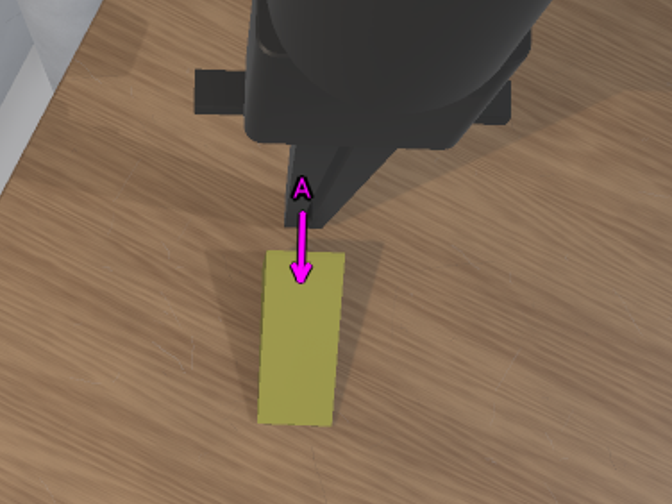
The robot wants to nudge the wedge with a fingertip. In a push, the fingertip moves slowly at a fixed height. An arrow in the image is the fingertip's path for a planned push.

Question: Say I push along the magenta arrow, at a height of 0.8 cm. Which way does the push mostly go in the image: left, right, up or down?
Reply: down

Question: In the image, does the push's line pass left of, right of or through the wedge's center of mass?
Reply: Through it

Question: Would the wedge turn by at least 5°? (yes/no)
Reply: no
